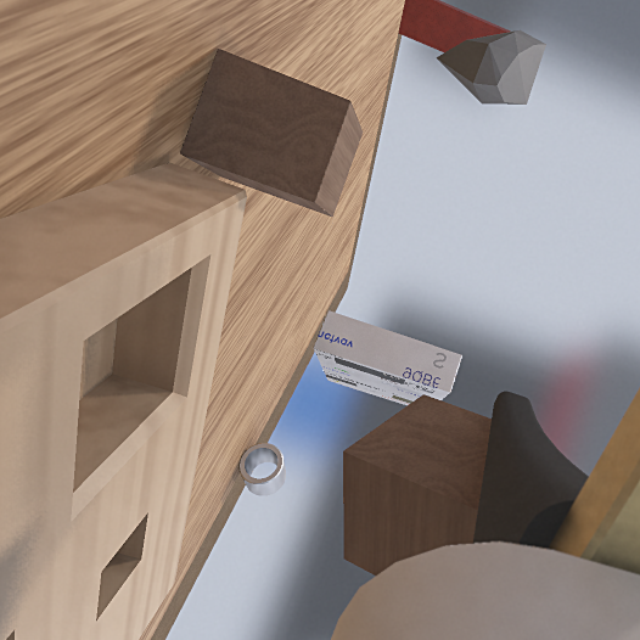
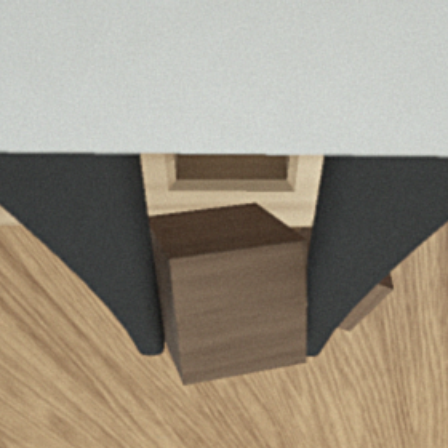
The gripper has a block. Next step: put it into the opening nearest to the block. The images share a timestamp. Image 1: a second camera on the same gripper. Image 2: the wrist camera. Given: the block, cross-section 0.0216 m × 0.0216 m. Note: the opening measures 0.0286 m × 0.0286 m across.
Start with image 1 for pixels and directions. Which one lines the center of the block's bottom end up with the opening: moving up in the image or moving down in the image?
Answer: Up

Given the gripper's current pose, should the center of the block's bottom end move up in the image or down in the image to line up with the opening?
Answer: Up

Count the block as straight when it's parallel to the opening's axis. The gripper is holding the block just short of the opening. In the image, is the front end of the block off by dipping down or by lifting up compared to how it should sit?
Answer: up

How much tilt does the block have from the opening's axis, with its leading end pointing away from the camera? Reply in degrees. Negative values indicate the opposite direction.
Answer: +31.0

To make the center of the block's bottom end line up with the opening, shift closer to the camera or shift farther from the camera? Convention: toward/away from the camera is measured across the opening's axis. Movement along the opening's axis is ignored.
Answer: Closer

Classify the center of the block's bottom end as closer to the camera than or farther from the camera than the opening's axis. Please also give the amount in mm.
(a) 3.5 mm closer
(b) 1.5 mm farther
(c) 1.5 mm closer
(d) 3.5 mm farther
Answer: d
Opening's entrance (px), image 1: (147, 375)
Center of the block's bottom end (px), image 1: (385, 471)
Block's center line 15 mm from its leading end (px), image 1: (457, 503)
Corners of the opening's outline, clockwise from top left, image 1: (93, 346), (203, 267), (183, 395), (81, 502)
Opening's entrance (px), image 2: (231, 134)
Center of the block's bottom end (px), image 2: (205, 264)
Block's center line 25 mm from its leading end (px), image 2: (241, 312)
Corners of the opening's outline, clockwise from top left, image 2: (165, 74), (298, 75), (287, 185), (175, 185)
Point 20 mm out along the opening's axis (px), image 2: (231, 191)
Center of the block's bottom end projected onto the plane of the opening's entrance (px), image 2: (209, 134)
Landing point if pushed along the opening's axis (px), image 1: (144, 400)

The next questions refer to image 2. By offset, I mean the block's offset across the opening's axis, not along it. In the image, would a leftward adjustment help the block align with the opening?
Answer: No

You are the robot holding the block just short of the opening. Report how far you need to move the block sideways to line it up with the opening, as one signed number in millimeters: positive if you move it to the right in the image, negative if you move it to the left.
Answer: +5.3 mm
